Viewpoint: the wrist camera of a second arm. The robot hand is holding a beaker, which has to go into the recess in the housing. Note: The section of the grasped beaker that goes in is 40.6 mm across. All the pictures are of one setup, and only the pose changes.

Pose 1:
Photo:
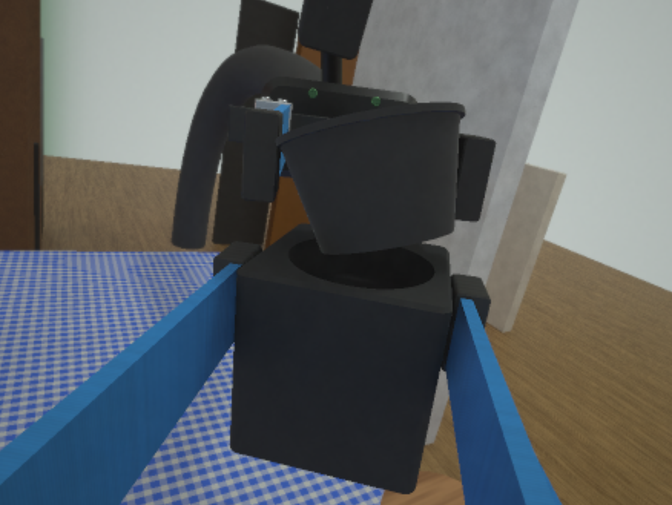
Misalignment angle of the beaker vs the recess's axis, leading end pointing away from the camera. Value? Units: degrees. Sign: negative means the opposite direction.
-10

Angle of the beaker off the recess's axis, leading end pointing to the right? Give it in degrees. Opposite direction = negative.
17

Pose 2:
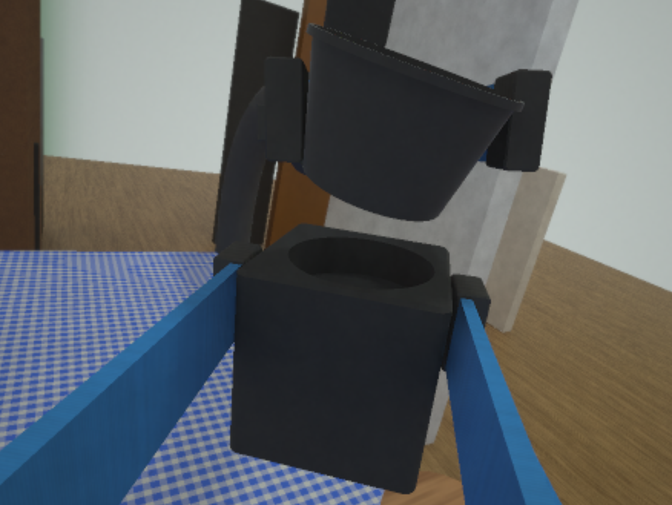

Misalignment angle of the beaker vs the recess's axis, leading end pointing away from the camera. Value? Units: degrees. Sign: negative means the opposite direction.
8

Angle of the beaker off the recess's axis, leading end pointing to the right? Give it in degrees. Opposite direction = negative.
-12
